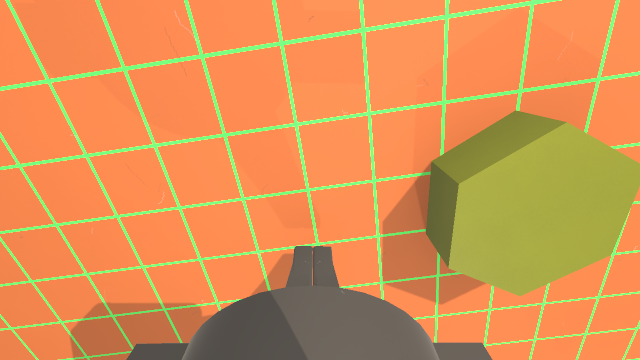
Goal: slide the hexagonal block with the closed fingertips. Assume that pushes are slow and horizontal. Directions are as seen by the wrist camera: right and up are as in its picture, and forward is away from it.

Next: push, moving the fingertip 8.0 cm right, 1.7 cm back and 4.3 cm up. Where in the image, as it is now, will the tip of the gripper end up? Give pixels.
(510, 156)

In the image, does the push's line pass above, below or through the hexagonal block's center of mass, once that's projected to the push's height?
Above it

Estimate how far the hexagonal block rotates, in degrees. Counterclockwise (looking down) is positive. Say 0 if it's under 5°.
-37
